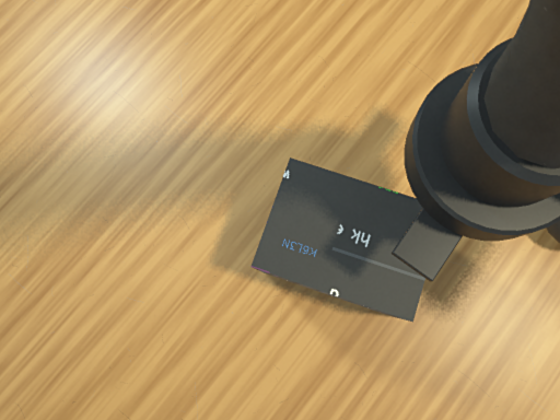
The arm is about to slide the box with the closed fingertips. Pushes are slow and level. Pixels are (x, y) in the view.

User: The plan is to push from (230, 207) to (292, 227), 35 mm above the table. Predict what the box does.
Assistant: It slides along with almost no turn.
